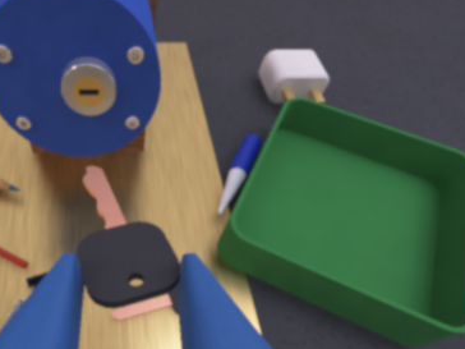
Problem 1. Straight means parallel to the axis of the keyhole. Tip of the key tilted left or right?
Left
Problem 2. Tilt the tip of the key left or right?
Right
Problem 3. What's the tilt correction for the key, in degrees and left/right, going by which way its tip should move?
13° right
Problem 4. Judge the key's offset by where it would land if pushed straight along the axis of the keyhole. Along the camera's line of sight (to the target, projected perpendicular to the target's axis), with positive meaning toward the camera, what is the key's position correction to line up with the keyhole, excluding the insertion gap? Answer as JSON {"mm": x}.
{"mm": -2.3}
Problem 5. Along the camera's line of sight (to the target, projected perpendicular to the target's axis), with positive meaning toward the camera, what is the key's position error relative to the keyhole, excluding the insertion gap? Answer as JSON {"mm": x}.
{"mm": 2.3}
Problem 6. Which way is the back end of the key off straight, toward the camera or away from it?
Toward the camera, by 13°.
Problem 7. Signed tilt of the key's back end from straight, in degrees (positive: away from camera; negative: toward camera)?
-13°
